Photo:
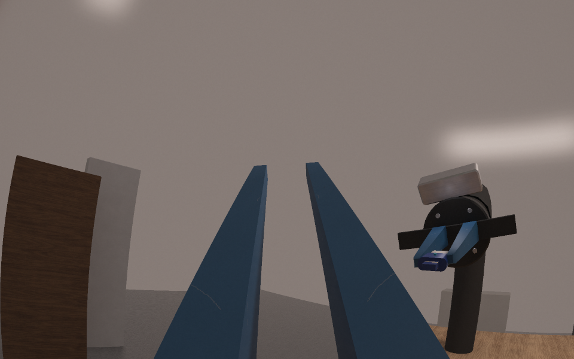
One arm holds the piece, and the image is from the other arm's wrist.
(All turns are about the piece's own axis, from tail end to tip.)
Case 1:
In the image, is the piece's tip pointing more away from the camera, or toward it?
toward
